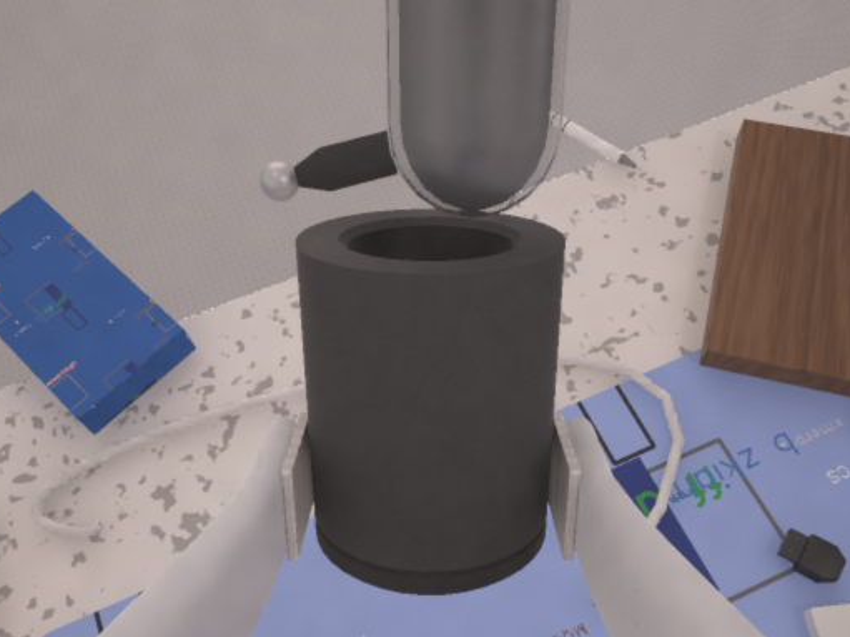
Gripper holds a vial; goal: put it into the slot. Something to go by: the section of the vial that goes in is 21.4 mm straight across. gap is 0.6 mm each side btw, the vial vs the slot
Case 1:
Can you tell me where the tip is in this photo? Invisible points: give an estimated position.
[472, 214]
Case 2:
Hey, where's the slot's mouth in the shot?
[430, 236]
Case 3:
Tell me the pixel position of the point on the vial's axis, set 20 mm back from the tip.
[476, 43]
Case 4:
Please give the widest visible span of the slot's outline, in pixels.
168 px
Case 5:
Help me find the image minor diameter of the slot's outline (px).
40 px
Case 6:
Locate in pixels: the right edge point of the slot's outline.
[514, 237]
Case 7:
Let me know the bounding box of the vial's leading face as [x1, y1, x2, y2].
[455, 210, 488, 217]
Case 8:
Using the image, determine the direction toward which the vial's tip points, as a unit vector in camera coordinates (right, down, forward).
[0.00, 0.91, 0.42]
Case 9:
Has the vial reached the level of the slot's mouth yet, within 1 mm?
no
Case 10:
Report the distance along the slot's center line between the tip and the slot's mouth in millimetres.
4 mm
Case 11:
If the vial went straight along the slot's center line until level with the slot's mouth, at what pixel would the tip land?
[471, 243]
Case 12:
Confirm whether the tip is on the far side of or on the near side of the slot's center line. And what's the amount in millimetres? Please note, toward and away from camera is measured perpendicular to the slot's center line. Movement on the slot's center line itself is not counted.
near side, 4 mm
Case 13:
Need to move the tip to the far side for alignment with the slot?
yes
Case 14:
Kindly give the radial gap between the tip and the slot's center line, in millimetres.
7 mm
